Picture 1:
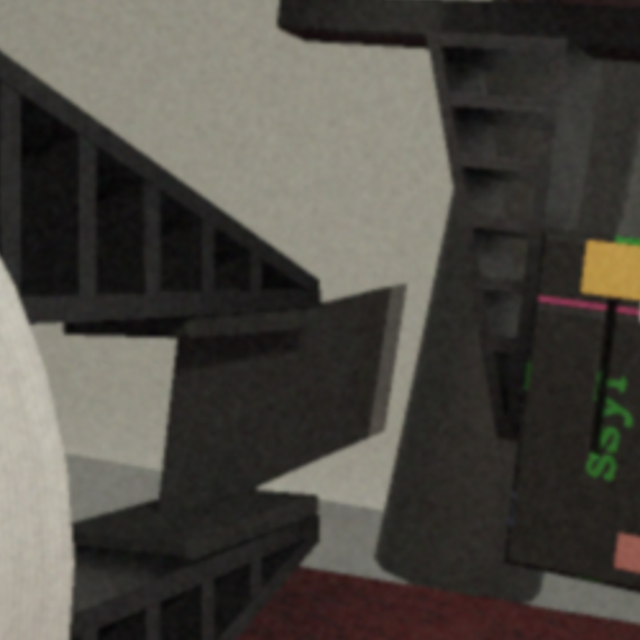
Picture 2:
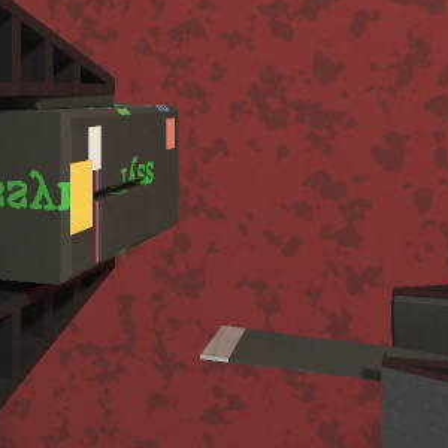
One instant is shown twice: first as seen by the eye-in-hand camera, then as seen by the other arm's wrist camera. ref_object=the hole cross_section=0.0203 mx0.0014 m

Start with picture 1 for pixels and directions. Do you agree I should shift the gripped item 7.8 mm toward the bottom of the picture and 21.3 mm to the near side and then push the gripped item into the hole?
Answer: No. Swing the gripped item's tail end 5 degrees toward the top of the picture and 6 degrees to the near side, pivoting on its tip. Twist it 6 degrees counterclockwise, as seen from its tail end. Then make that move, and push it straight in.
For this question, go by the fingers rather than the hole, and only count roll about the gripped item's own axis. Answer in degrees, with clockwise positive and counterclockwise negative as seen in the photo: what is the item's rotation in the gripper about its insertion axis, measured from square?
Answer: +13°
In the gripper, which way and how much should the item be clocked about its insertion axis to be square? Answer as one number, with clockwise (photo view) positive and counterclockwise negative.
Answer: -13°
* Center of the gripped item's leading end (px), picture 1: [394, 357]
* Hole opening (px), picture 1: [601, 377]
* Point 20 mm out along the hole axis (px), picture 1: [554, 391]
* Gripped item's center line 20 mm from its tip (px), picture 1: [305, 388]
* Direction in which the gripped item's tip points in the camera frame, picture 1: [0.44, -0.14, 0.89]
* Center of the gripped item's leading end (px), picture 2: [212, 340]
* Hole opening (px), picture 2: [122, 188]
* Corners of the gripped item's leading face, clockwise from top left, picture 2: [221, 325], [221, 329], [200, 358], [200, 354]
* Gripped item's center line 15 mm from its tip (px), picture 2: [310, 353]
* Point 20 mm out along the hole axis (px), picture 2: [243, 194]
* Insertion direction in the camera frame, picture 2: [-0.96, 0.00, 0.29]
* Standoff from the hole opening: 15.0 mm
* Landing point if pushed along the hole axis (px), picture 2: [122, 331]
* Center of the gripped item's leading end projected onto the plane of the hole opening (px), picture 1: [441, 350]
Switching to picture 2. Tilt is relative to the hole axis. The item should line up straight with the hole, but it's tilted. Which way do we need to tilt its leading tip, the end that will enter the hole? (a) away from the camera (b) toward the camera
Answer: a
